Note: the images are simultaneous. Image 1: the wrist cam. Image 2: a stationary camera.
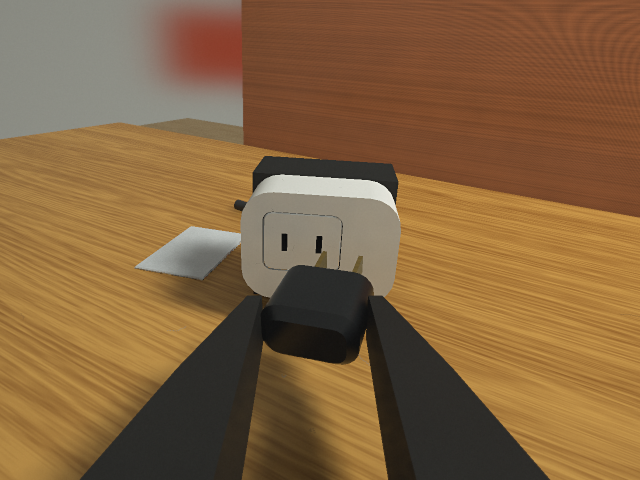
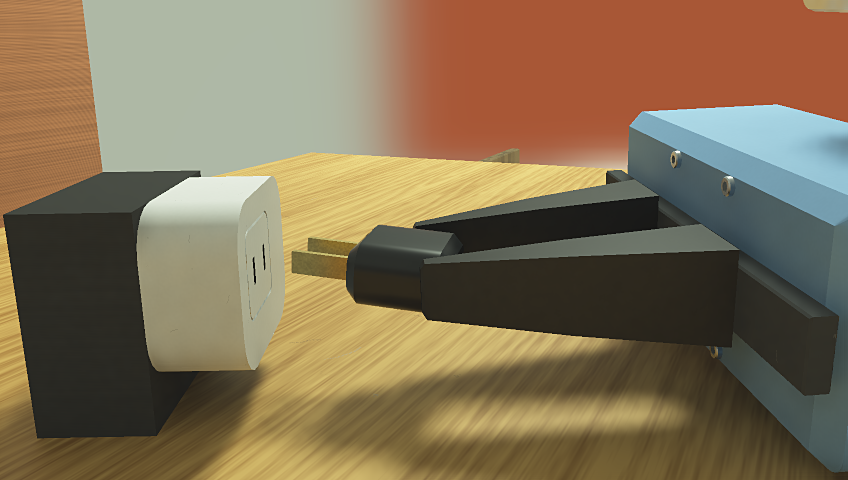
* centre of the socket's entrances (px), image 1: (301,243)
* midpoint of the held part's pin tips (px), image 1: (342,260)
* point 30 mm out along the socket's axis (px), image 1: (292,283)
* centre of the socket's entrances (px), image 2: (259,263)
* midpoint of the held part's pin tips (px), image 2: (300,254)
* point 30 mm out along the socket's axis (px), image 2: (375,261)
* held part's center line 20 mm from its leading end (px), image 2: (369,262)
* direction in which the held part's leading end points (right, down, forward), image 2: [-0.98, -0.12, 0.18]
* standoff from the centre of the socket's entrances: 8.2 mm
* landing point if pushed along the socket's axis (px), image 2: (270,254)
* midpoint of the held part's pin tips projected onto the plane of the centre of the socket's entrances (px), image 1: (343,250)
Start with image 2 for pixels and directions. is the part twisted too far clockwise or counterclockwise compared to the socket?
counterclockwise
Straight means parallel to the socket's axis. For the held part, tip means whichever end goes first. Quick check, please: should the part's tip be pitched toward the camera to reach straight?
Yes
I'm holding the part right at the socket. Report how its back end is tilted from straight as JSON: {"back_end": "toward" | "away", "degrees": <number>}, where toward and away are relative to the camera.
{"back_end": "toward", "degrees": 11}
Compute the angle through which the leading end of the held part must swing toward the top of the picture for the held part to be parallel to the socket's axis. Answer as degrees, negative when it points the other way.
-8
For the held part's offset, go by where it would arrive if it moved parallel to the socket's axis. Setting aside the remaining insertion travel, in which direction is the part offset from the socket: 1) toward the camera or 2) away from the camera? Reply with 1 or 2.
2
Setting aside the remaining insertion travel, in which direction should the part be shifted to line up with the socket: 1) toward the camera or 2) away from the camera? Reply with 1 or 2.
1
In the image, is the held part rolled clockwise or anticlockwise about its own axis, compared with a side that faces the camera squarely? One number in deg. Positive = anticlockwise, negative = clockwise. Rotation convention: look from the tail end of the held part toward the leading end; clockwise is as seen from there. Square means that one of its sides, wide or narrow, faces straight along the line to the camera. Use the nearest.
+20
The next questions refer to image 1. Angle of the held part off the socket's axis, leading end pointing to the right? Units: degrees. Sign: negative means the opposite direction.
+12
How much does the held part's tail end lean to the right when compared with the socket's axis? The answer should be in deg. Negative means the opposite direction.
-12
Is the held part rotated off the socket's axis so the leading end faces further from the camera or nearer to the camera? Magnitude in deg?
6 degrees nearer
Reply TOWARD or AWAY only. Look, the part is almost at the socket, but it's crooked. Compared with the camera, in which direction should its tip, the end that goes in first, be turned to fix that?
AWAY
